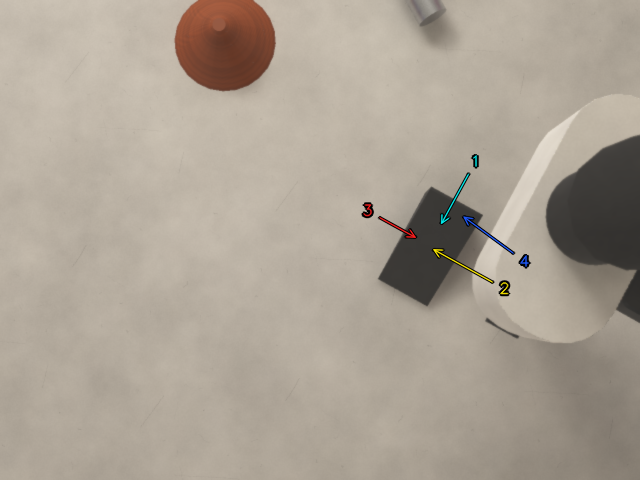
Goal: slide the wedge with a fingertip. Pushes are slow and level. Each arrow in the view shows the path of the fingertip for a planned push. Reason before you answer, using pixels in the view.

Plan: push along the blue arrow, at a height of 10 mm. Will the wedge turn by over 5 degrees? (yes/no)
Center of mass: (434, 236)
Path: (513, 253) to (464, 217)
Looking along the push, its line passes 23 mm right of the center of mass.
Pushing on the right turns it counterclockwise.
Answer: yes
